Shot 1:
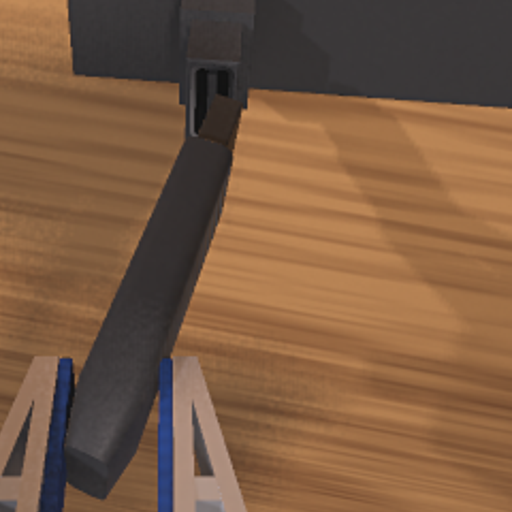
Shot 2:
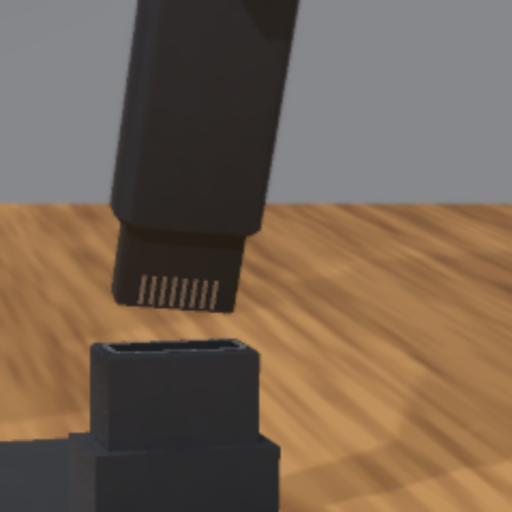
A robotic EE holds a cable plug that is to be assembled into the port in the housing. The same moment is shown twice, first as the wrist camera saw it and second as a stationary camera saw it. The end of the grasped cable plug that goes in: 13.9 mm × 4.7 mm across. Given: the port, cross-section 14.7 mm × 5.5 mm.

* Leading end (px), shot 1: (224, 126)
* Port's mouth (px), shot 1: (211, 103)
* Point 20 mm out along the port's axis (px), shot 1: (202, 199)
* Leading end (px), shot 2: (172, 302)
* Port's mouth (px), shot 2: (174, 346)
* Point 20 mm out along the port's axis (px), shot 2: (176, 171)
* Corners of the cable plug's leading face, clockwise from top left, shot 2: (109, 290), (227, 299), (234, 314), (115, 305)
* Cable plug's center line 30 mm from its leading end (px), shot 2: (211, 49)
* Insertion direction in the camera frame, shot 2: [-0.02, 0.97, 0.25]
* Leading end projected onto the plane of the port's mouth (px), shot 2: (171, 342)
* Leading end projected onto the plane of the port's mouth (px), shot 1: (225, 106)

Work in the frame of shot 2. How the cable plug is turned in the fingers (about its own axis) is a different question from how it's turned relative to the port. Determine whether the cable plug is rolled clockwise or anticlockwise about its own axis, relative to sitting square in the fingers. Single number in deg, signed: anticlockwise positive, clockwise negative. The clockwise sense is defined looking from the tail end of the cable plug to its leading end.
-4.6

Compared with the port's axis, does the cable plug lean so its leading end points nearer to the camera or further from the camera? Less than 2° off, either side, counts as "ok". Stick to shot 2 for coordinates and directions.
Further

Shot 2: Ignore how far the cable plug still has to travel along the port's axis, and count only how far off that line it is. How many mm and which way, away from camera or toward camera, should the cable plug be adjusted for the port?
2.4 mm toward the camera.

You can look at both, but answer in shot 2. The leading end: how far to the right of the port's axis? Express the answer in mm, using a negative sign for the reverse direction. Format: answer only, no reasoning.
-0.3

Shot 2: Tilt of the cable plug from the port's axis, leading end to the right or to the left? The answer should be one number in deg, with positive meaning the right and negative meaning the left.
-7.7

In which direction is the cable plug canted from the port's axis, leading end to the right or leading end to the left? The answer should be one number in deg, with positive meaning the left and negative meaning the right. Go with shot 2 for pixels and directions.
7.7

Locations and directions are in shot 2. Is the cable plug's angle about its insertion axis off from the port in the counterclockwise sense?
No.

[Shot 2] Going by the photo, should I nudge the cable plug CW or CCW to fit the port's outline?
Nudge it 5.7° CCW.

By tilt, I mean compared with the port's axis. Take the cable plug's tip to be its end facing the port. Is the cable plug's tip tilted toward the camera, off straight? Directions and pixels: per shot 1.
Yes.

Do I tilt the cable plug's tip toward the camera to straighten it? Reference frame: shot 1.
No.

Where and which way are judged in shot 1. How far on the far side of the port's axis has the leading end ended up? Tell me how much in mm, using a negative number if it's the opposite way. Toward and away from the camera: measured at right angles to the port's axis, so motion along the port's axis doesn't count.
0.3
